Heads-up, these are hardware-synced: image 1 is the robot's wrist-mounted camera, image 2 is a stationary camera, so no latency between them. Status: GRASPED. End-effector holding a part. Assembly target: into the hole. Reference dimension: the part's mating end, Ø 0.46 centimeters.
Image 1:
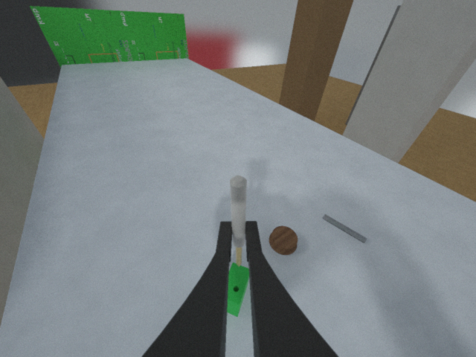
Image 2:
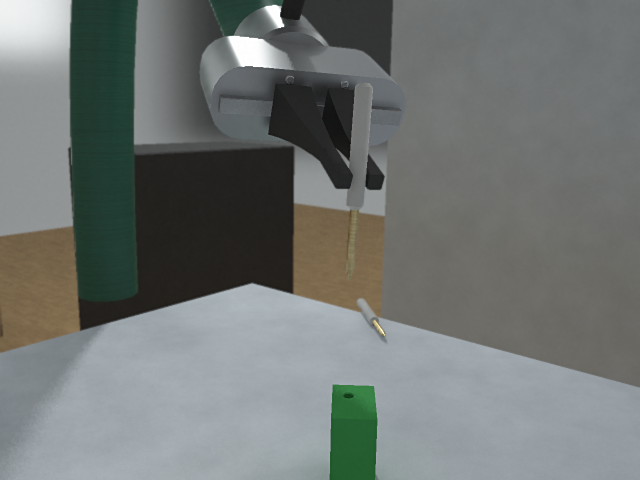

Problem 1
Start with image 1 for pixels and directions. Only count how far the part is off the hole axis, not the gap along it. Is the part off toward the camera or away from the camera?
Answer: toward the camera
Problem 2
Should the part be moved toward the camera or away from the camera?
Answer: away from the camera
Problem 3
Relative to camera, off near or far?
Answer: Near
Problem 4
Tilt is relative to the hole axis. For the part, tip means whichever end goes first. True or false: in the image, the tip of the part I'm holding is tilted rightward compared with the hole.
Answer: True
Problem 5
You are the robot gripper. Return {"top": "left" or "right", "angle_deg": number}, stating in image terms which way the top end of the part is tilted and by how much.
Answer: {"top": "left", "angle_deg": 3}
